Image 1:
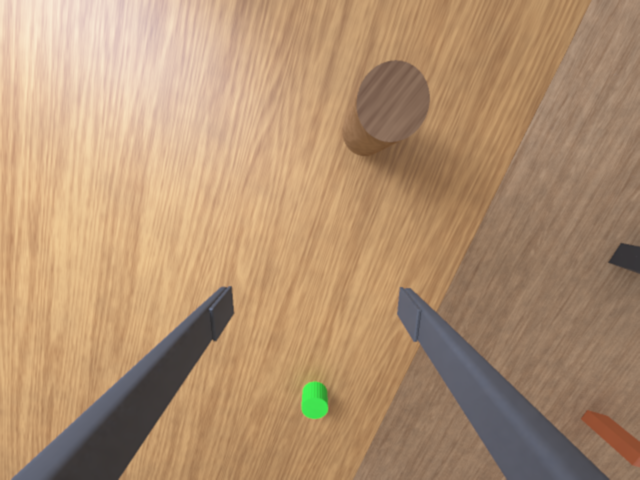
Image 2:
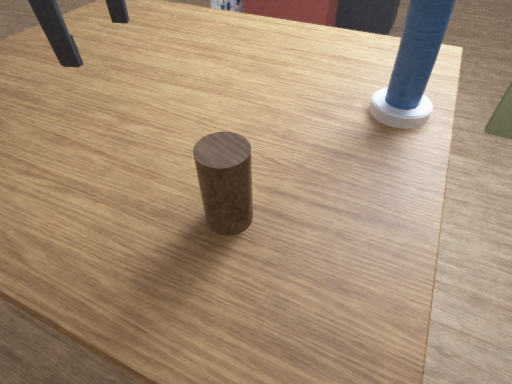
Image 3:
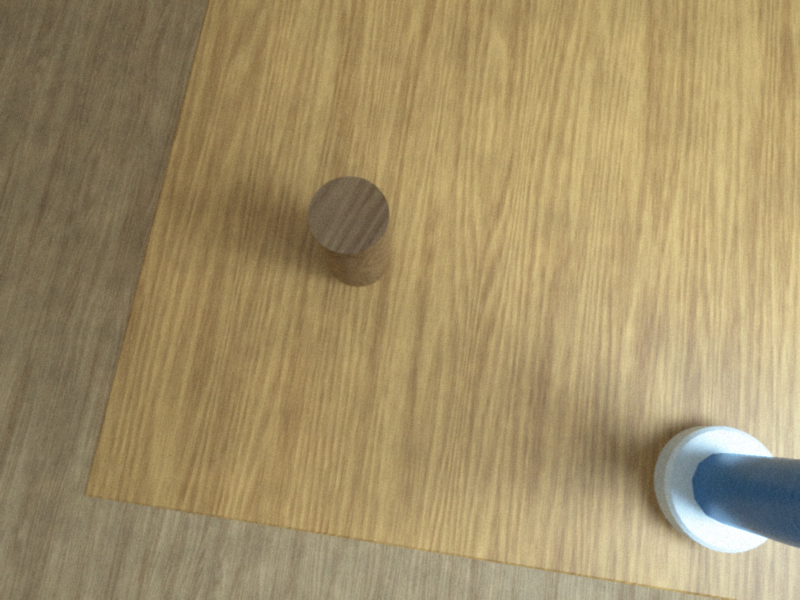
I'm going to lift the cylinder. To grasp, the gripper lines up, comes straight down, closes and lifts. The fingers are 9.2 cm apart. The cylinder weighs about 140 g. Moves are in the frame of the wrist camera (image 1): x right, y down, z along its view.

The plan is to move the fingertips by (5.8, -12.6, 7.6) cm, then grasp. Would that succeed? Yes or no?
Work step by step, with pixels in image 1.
Open fingertips: (331, 134) and (435, 135)
Their height above the table: 6.8 cm
Way in: clear.
The fingers overlap it by 3.1 cm from their tips.
Width at the pads: 5.0 cm
Once gripped, the pads press on it about 20° from head-on.
Weight: about 140 g
Center of mass: (376, 120), 1.7 cm horizontally from the middle of where it's gripped
The pads can hold that.
Answer: Yes

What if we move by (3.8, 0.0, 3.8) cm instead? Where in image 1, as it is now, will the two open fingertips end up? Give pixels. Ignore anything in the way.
(306, 286) and (433, 287)

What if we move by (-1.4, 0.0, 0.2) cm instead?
(210, 298) and (372, 299)

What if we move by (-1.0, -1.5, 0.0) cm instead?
(215, 273) and (380, 274)

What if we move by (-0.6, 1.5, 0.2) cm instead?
(224, 324) and (386, 325)

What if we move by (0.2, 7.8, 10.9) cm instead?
(274, 349) and (364, 349)

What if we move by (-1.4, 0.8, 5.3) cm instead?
(240, 292) and (357, 293)

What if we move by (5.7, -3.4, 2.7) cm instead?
(333, 238) and (469, 239)

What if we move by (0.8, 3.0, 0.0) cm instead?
(247, 353) and (411, 353)
